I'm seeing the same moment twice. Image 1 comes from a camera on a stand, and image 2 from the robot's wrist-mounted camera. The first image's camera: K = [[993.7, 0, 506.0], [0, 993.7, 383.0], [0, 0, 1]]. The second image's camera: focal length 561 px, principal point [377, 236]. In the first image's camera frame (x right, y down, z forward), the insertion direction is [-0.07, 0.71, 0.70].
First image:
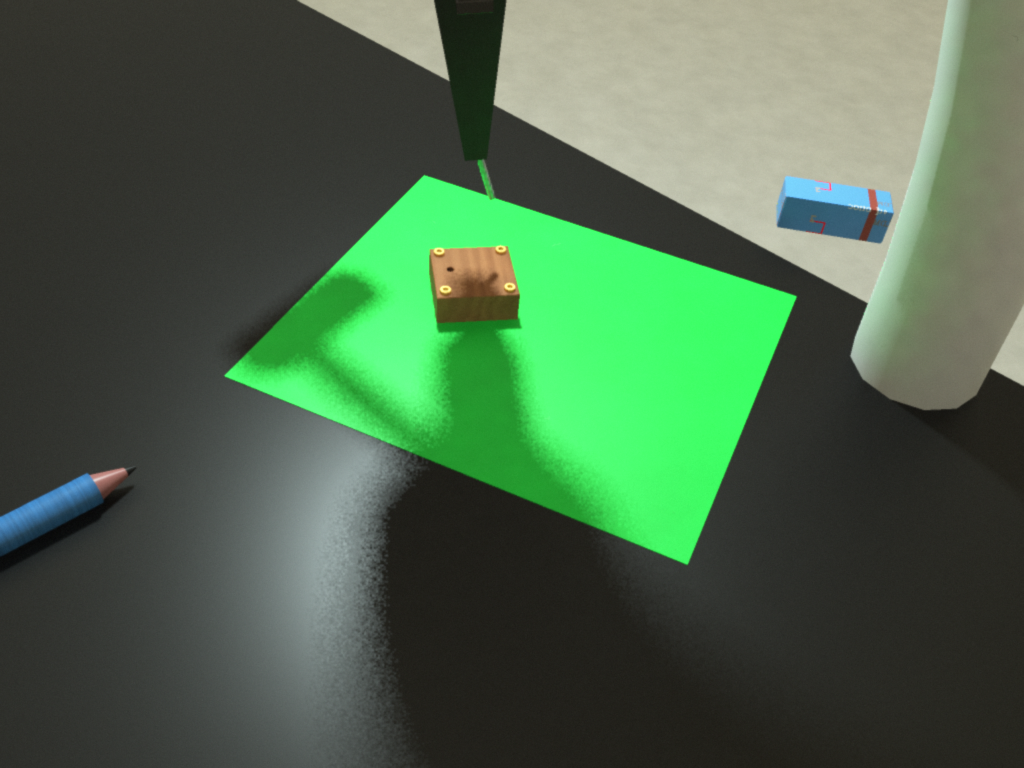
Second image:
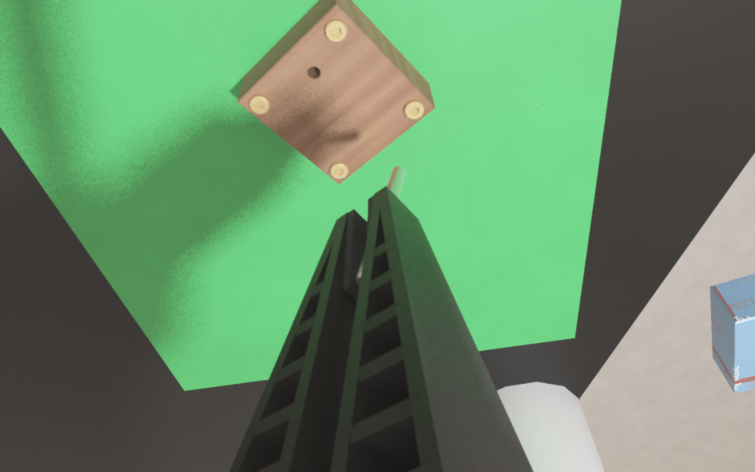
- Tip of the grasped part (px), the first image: [492, 198]
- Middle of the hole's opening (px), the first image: [450, 269]
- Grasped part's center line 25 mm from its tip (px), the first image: [481, 163]
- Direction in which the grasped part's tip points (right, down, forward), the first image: [0.23, 0.66, 0.72]
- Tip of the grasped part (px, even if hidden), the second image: [399, 171]
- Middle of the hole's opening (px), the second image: [313, 73]
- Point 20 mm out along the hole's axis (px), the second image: [311, 102]
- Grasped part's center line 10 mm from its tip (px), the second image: [394, 185]
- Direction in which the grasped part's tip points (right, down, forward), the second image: [0.15, -0.48, 0.86]
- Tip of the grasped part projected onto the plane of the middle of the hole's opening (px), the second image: [389, 100]
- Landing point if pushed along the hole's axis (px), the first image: [488, 255]
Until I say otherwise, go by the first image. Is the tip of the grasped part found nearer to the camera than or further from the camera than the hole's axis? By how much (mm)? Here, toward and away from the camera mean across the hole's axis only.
Further, 15 mm
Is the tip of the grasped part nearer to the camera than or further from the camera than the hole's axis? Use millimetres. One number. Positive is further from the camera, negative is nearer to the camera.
15
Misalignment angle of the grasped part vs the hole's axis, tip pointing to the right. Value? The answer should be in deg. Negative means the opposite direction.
17
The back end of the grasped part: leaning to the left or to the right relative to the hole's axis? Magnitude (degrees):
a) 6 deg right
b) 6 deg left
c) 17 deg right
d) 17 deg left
d
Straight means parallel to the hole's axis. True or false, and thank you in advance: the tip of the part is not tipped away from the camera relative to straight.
False
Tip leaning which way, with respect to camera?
Away from the camera.
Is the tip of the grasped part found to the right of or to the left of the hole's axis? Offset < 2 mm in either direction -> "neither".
Right
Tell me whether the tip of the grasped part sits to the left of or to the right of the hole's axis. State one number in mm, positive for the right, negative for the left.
23
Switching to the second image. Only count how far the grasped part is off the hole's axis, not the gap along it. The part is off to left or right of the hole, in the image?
Right
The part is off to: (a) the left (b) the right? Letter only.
b
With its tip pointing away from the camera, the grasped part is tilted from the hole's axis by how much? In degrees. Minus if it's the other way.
13
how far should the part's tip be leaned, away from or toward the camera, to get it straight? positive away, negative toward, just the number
-13°
